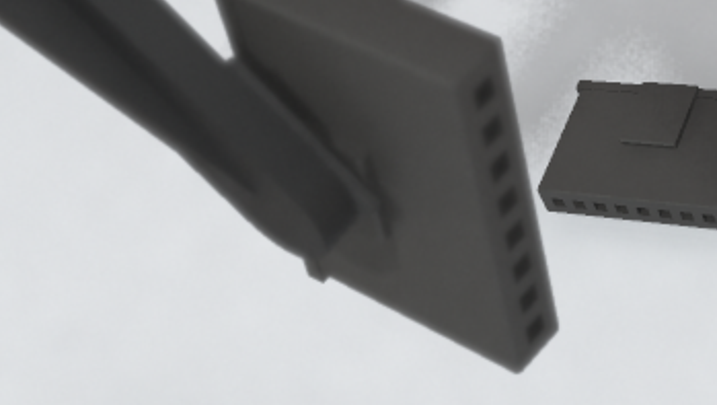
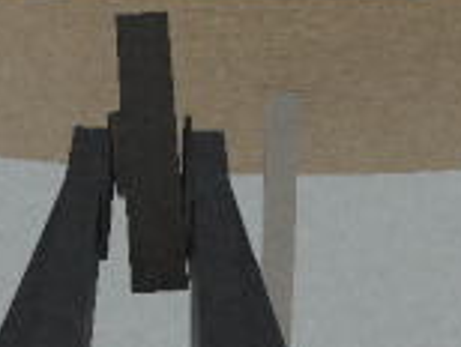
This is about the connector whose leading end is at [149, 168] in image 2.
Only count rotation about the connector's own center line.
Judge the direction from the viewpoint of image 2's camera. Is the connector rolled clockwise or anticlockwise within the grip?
anticlockwise
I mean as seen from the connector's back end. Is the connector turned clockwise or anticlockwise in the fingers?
anticlockwise
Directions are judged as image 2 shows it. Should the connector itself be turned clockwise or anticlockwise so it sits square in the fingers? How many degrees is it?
6 deg clockwise
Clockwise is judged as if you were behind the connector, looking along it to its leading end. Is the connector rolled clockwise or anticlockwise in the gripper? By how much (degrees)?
6 deg anticlockwise
